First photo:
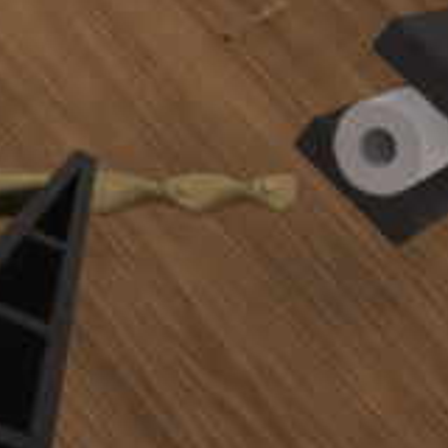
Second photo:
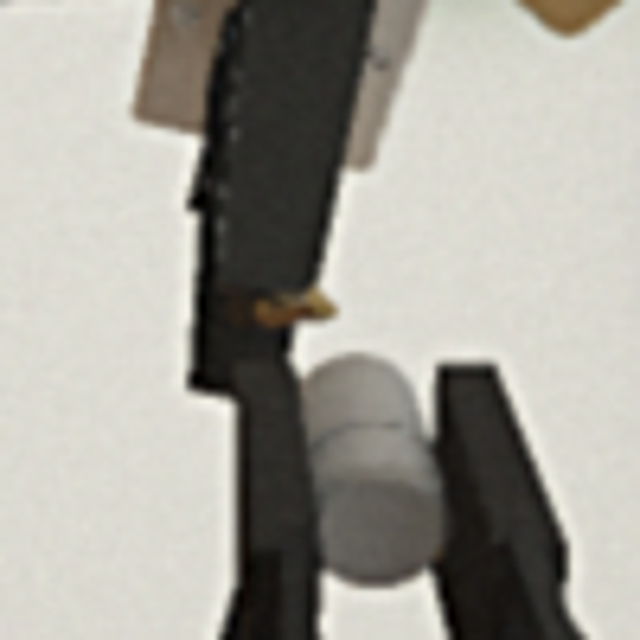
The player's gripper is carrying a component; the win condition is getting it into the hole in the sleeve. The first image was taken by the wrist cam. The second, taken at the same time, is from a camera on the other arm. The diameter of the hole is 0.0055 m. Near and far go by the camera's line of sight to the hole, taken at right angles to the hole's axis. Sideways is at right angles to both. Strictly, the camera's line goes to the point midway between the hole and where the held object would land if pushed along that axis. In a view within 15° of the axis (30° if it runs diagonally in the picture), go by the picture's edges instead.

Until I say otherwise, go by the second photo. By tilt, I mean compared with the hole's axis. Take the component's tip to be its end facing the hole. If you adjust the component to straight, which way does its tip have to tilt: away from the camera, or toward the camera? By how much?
Away from the camera, 23 degrees
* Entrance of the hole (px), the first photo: (378, 147)
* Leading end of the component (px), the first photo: (289, 194)
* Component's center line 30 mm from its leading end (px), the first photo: (54, 194)
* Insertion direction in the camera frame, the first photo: [0.32, -0.06, 0.95]
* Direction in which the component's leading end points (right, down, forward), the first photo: [0.68, 0.11, 0.72]
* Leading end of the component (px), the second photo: (322, 303)
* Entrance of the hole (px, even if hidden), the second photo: (354, 408)
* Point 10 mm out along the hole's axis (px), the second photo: (345, 366)
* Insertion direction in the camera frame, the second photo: [0.00, 0.34, -0.94]
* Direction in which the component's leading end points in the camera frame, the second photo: [0.15, -0.09, -0.98]
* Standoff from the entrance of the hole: 26.3 mm
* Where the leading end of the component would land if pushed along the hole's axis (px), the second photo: (341, 406)
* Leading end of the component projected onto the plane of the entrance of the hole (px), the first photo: (373, 155)
